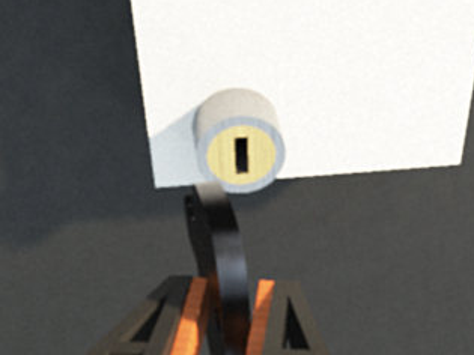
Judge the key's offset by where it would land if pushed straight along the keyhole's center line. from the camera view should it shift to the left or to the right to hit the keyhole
to the right
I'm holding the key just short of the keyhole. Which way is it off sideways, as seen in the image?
Left.
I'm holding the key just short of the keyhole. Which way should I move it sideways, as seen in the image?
Right.
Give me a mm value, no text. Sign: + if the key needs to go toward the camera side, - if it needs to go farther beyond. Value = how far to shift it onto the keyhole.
-14.0
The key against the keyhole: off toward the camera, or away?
toward the camera
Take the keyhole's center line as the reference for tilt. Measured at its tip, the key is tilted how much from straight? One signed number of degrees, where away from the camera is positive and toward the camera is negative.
+15°
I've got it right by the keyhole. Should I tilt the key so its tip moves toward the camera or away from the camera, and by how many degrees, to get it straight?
Tip toward the camera, 15°
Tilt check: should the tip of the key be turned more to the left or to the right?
right
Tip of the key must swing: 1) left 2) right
2
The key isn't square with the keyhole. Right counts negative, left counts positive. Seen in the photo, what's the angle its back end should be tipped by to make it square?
6°
